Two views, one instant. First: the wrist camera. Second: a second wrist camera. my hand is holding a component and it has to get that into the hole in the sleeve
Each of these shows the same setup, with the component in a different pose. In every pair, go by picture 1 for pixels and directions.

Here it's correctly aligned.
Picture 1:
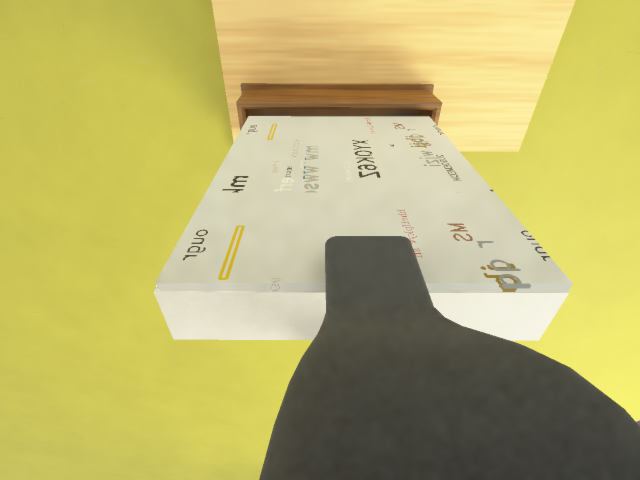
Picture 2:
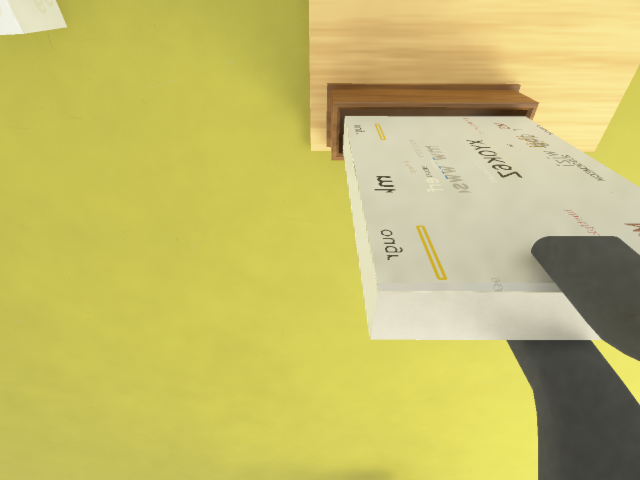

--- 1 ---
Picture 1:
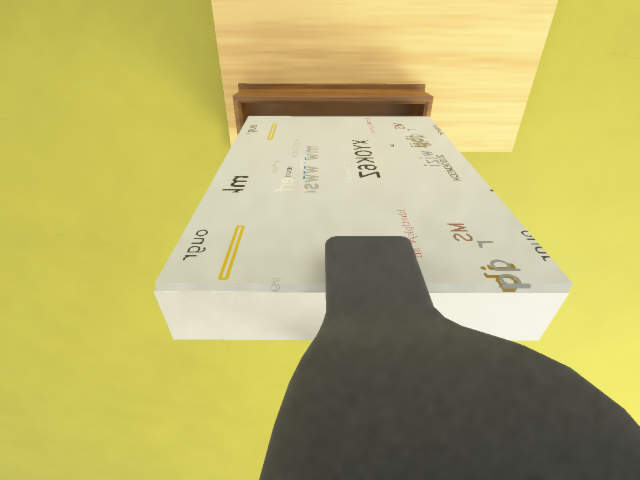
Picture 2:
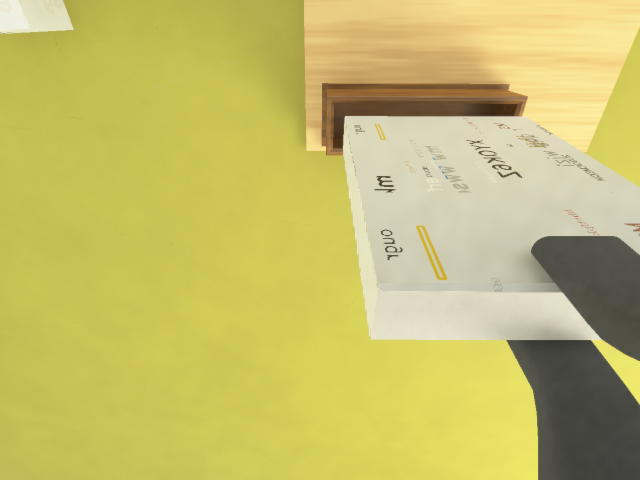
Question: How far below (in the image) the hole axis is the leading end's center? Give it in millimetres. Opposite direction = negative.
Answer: 2
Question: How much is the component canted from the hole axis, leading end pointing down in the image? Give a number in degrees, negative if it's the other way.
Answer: -5
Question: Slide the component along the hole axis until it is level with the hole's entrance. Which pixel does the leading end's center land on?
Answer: (337, 131)

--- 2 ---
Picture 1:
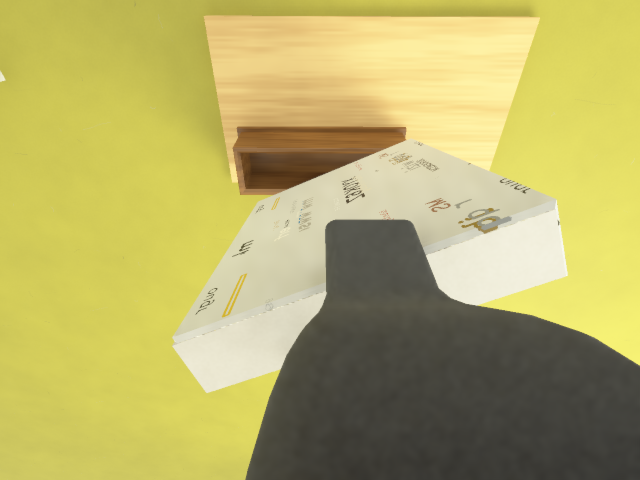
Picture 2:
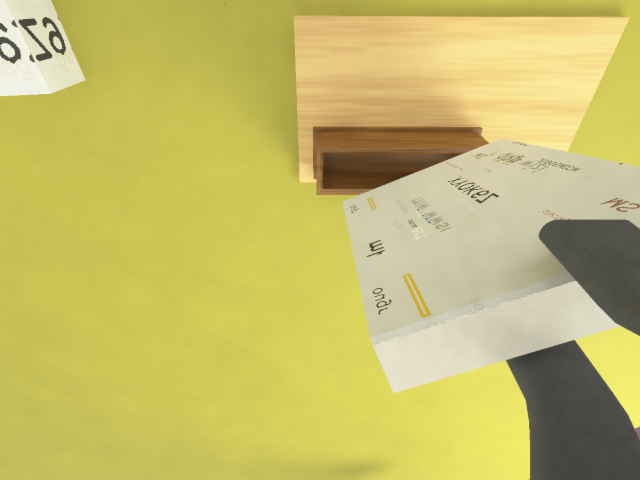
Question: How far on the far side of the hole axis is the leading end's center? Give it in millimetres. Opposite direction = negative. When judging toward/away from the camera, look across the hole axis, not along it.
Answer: 1
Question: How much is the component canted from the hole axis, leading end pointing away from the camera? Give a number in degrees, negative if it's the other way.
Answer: 14
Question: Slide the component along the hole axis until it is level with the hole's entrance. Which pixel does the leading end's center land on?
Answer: (336, 173)
